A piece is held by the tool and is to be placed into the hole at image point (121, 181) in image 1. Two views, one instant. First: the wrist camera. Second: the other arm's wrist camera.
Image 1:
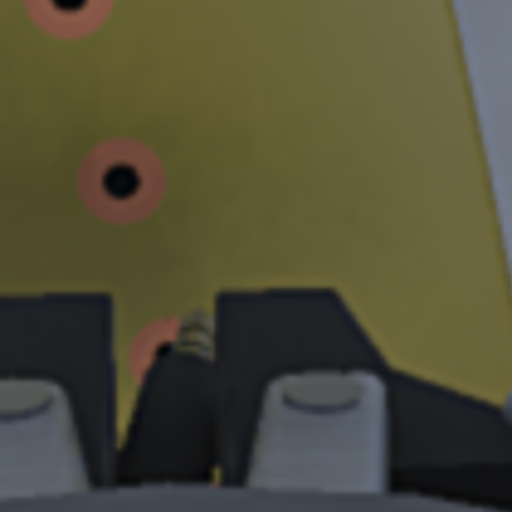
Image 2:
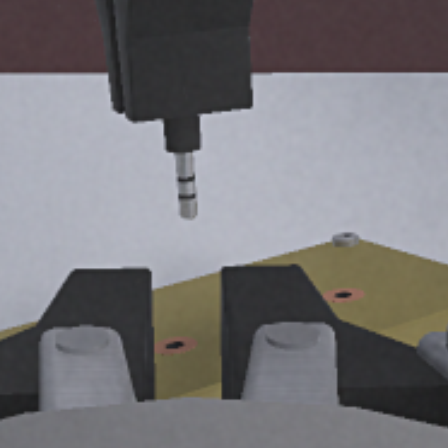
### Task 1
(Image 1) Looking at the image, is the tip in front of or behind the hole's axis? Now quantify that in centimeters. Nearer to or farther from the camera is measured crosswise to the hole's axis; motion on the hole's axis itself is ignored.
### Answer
behind, 0.73 cm
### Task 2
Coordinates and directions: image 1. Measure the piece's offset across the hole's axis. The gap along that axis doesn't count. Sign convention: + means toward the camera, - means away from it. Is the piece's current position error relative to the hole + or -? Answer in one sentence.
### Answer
The error is -.
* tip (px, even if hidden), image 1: (199, 326)
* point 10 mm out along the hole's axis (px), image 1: (119, 208)
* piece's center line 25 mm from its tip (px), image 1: (169, 451)
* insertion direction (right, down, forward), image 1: [0.01, -0.25, 0.97]
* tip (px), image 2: (189, 217)
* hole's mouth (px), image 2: (174, 345)
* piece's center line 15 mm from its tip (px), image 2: (183, 143)
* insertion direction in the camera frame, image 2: [0.13, 0.97, 0.21]
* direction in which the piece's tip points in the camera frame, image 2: [0.08, 0.95, 0.31]
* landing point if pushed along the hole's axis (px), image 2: (203, 326)
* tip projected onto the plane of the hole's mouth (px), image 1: (192, 250)
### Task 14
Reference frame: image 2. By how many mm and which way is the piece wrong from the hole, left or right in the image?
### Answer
6.0 mm right
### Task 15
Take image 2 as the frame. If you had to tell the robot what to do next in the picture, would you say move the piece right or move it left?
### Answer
I'd say move it left.
